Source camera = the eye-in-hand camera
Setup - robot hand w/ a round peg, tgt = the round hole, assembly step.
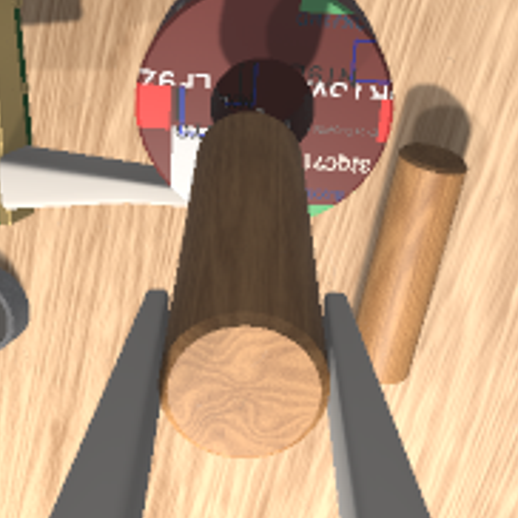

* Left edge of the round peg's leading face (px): (202, 157)
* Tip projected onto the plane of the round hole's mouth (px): (251, 127)
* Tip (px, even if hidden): (249, 159)
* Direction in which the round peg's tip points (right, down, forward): [-0.01, -0.31, 0.95]

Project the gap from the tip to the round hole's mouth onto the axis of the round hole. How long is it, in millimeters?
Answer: Can't tell exactly from this far: probably 6 to 34 mm. A closer look would help.

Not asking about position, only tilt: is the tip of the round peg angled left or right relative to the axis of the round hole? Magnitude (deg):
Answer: Left, 1°

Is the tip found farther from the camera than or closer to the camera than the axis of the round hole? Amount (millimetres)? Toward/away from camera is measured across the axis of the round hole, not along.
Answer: Farther, 6.0 mm

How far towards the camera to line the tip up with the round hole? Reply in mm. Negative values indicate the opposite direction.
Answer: 6.0
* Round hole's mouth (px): (262, 108)
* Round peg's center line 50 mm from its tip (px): (247, 247)

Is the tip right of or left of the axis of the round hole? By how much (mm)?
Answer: Left, 2.8 mm

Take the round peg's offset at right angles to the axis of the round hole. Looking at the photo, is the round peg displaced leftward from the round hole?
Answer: Yes
